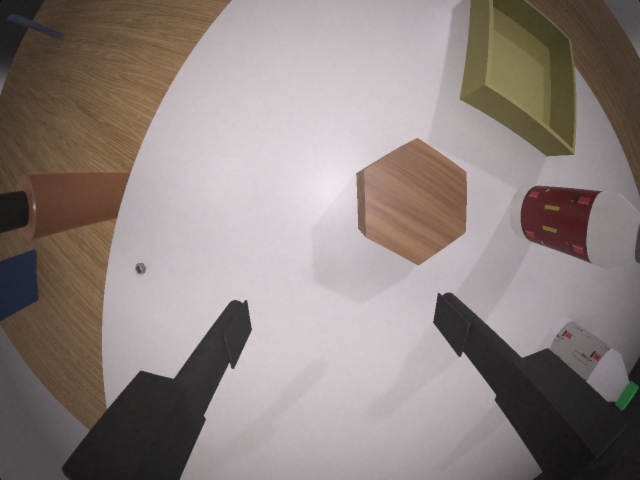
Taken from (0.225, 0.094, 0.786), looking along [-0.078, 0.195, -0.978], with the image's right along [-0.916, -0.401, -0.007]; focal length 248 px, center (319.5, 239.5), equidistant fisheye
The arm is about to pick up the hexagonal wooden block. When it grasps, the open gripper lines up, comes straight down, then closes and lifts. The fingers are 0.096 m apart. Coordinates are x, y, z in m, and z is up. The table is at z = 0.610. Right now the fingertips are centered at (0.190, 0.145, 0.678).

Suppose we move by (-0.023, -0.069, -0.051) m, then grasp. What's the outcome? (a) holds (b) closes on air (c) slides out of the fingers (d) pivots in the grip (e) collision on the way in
a
